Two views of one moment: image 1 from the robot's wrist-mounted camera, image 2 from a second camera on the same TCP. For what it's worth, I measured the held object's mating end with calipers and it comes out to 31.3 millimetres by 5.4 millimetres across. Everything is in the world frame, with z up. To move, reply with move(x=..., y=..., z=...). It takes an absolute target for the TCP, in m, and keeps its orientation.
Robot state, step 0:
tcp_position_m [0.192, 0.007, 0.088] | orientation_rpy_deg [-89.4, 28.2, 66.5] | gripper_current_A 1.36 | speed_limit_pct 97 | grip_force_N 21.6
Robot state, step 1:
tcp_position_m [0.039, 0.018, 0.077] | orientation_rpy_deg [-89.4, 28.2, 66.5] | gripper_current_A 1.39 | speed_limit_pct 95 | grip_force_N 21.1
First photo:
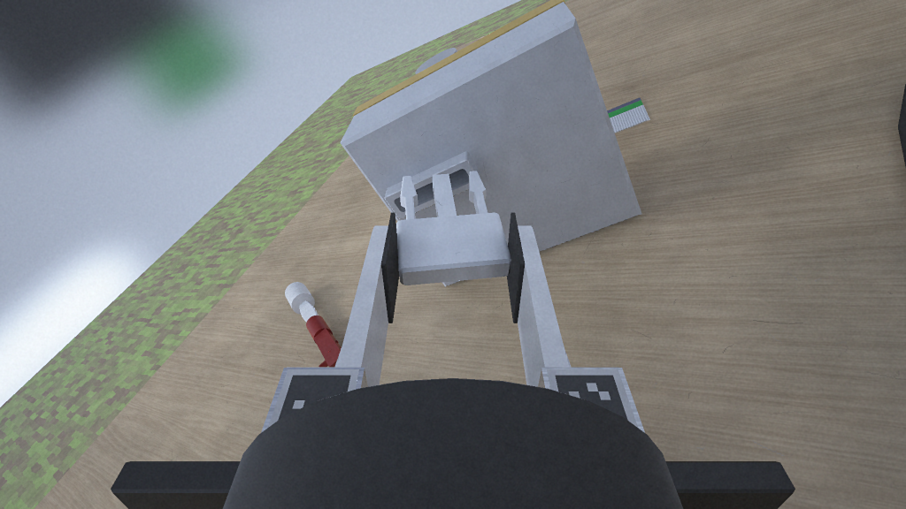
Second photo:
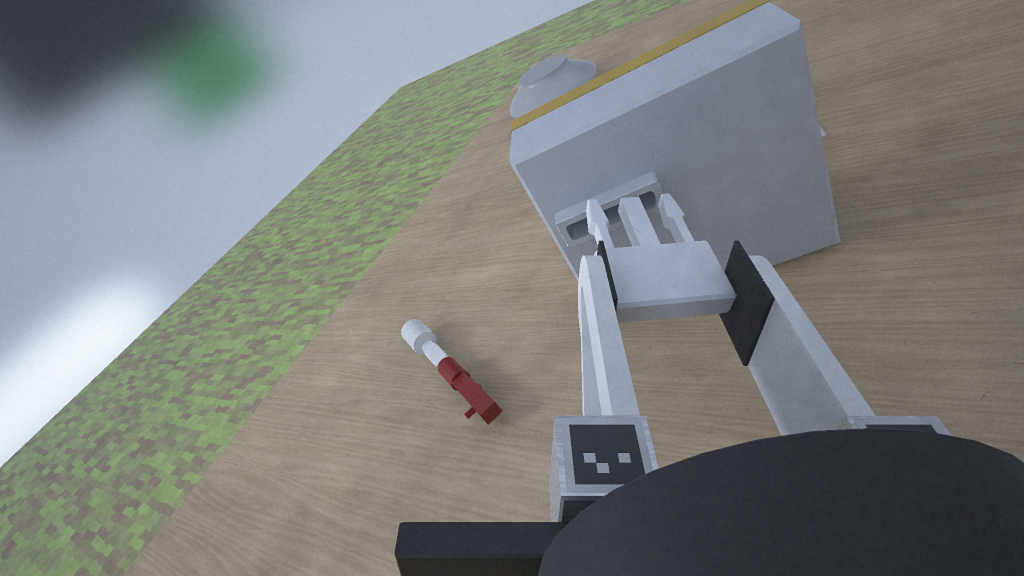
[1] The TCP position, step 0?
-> [0.192, 0.007, 0.088]
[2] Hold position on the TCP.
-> move(x=0.039, y=0.018, z=0.077)
